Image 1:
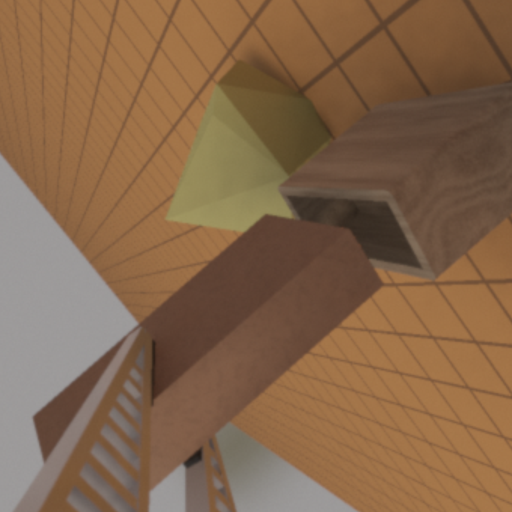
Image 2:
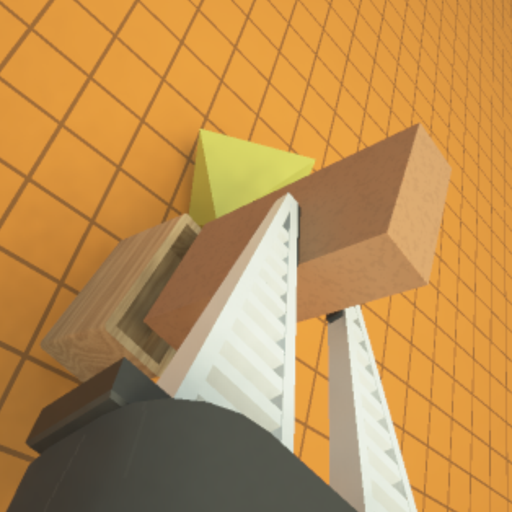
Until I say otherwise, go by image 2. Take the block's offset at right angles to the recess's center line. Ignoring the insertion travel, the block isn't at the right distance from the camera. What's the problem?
It's too far from the camera.
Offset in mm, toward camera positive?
-1.2 mm
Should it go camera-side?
Yes.
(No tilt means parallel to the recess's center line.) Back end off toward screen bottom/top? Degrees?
Toward screen top, 3°
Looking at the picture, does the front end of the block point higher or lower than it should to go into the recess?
lower
